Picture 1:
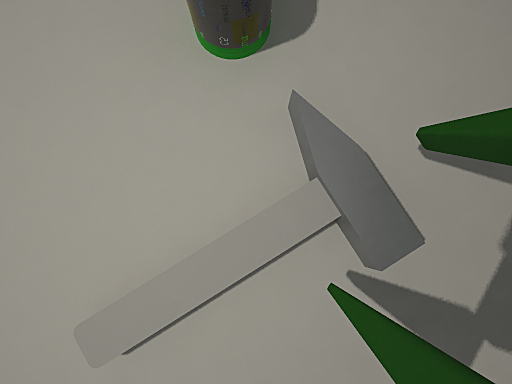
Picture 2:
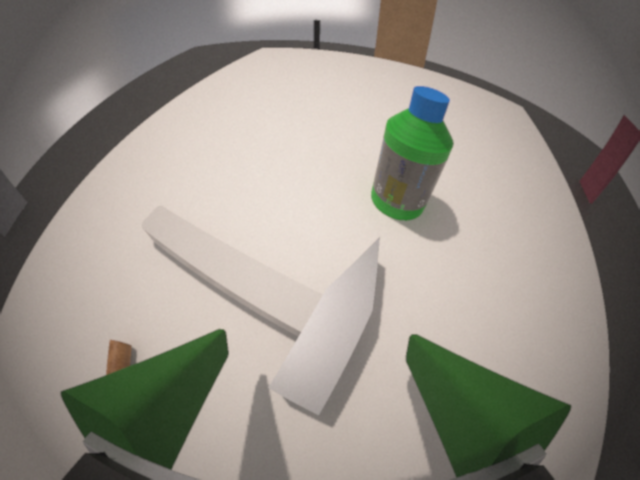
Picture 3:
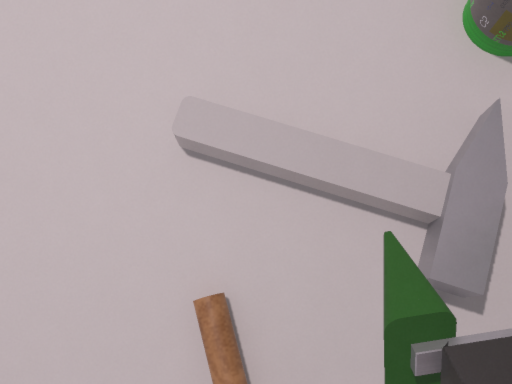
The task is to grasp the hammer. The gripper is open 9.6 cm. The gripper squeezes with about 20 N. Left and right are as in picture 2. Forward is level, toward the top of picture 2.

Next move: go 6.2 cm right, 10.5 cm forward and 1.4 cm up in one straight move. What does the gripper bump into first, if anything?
Nothing
